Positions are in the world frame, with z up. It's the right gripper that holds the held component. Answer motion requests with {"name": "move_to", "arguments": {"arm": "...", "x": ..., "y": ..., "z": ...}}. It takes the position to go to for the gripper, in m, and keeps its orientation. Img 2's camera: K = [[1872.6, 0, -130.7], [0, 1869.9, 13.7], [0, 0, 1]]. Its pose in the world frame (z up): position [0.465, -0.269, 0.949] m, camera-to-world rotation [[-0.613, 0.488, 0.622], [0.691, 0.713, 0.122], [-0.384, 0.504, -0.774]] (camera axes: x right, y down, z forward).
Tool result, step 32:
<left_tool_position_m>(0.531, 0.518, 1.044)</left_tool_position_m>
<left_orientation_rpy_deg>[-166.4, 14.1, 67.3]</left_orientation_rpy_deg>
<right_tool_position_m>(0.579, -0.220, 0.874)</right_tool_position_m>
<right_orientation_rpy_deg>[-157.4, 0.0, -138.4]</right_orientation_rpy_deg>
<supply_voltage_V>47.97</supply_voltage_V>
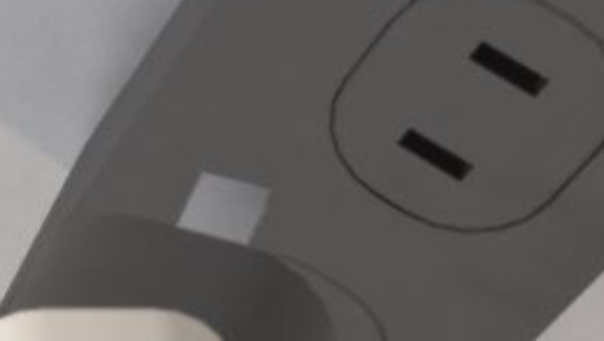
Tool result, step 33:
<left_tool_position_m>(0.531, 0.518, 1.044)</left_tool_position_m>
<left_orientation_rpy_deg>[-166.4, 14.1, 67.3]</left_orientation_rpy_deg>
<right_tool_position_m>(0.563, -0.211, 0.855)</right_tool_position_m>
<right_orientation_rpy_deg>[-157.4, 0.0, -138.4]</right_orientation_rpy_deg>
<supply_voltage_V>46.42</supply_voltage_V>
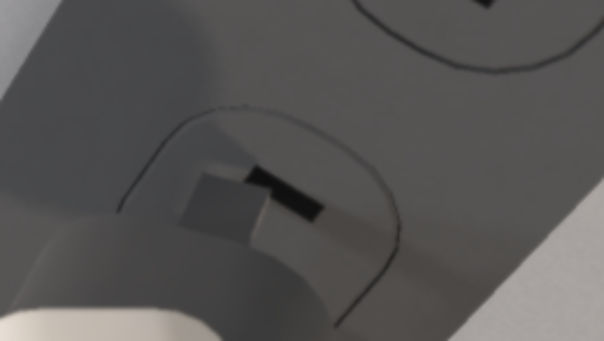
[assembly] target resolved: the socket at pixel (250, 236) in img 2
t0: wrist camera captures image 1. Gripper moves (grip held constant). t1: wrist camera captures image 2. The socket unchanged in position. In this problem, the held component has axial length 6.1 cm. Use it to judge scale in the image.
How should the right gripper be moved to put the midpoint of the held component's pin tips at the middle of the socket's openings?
{"name": "move_to", "arguments": {"arm": "right", "x": 0.562, "y": -0.209, "z": 0.853}}

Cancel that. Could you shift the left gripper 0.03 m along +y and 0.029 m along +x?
{"name": "move_to", "arguments": {"arm": "left", "x": 0.560, "y": 0.548, "z": 1.044}}

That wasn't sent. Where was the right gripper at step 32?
(0.579, -0.220, 0.874)
